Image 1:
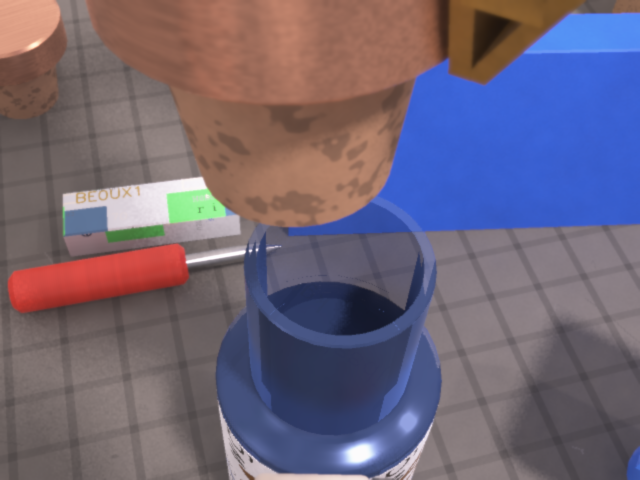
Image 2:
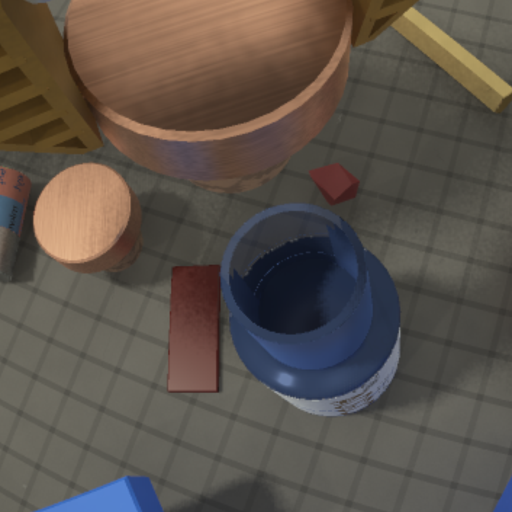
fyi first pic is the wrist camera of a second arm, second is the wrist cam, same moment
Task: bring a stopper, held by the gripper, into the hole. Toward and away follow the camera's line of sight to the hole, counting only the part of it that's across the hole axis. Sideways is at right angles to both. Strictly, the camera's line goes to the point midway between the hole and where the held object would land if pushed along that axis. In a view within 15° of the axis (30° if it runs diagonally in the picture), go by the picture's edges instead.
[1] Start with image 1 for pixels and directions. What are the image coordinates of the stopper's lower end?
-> (295, 157)
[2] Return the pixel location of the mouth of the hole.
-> (340, 261)
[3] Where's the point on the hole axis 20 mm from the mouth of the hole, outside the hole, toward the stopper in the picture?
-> (347, 196)
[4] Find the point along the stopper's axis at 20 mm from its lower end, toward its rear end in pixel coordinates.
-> (290, 32)
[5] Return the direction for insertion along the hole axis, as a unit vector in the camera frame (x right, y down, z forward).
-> [-0.04, 0.59, 0.81]
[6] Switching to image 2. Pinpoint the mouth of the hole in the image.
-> (292, 270)
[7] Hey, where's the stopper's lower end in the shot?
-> (231, 132)
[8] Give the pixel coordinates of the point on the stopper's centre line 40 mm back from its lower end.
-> (204, 8)
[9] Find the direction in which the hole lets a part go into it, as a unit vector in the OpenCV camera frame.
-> [0.12, 0.49, 0.86]
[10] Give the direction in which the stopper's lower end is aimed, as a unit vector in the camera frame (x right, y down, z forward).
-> [0.00, 0.48, 0.88]
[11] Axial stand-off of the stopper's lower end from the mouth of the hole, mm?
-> 44.8 mm
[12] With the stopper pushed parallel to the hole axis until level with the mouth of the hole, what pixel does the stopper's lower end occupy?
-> (270, 216)
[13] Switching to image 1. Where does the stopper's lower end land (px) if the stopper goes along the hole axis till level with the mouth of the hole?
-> (292, 320)
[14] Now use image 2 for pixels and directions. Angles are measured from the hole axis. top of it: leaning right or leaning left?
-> right
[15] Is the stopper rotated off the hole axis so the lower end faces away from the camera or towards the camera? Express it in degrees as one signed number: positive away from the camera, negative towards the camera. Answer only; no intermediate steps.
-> 4
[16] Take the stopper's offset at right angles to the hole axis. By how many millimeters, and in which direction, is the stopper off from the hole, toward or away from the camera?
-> 16.3 mm away from the camera
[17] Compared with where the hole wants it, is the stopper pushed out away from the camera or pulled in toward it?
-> Pushed out
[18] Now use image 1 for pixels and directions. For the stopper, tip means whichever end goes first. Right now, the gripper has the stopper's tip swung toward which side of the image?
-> Right
